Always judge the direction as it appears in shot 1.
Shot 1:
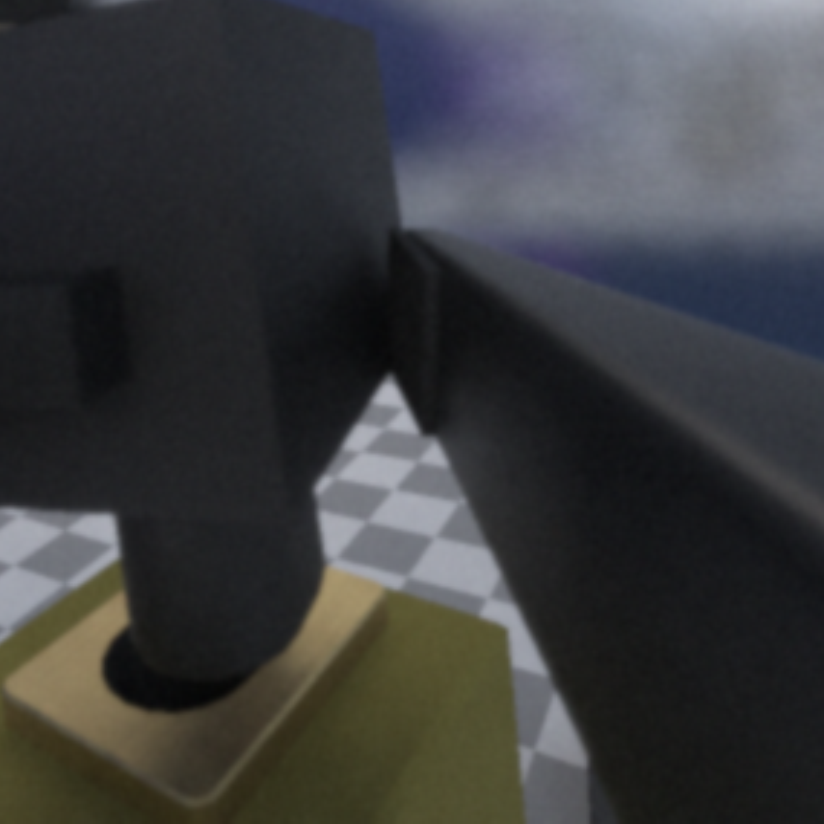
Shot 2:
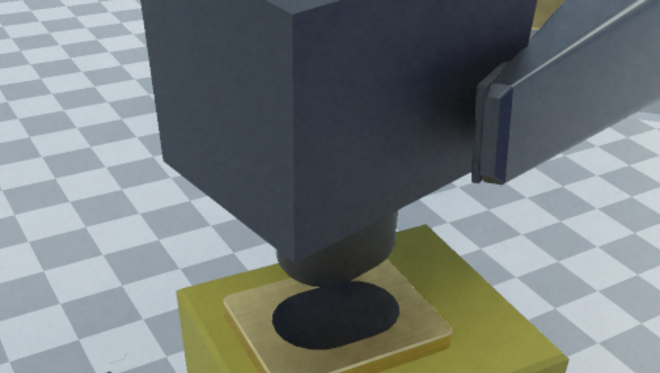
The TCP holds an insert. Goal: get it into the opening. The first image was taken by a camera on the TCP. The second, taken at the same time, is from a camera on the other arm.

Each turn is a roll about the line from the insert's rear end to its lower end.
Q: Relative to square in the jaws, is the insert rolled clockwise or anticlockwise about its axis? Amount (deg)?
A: clockwise, 23.5°
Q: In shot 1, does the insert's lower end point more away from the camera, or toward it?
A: away
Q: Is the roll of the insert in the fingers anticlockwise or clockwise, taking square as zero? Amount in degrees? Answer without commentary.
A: clockwise, 23.5°
